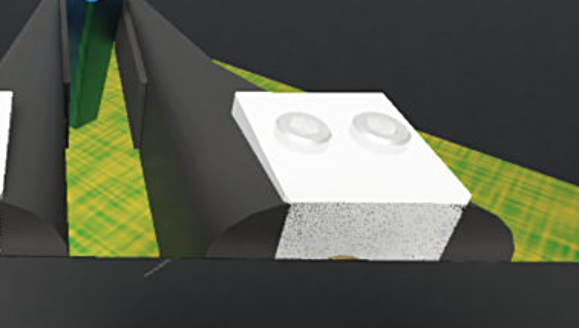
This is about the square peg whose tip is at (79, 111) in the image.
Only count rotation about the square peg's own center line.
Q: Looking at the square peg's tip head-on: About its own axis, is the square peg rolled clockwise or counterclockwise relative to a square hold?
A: clockwise
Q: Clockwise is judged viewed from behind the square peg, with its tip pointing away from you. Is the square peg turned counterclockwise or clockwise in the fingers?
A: counterclockwise
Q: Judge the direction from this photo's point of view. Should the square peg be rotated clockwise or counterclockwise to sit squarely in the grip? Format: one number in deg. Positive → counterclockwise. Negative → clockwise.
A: -28
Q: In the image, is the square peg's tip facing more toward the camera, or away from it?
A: away
